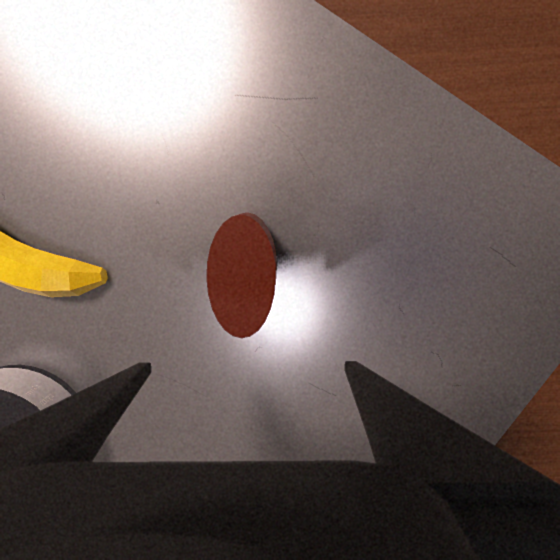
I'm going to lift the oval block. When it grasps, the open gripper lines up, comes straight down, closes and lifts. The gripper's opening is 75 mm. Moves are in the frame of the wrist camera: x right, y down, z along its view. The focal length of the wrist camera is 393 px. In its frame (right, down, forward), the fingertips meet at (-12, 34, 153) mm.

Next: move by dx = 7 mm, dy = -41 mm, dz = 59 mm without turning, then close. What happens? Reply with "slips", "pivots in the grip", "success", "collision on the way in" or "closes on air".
success

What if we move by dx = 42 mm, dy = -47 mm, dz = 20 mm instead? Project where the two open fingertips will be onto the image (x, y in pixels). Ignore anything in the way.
(261, 251) and (433, 250)

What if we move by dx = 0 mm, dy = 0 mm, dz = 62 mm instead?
(188, 342) and (325, 341)

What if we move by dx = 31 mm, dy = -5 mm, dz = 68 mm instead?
(245, 331) and (379, 330)

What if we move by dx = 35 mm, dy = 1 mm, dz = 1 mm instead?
(240, 370) and (432, 369)

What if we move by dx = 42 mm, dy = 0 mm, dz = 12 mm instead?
(262, 361) and (441, 360)

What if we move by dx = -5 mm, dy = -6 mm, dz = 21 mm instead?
(156, 343) and (325, 342)

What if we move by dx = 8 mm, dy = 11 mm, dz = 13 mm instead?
(179, 387) and (357, 386)

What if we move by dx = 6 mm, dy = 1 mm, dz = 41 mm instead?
(189, 350) and (342, 349)
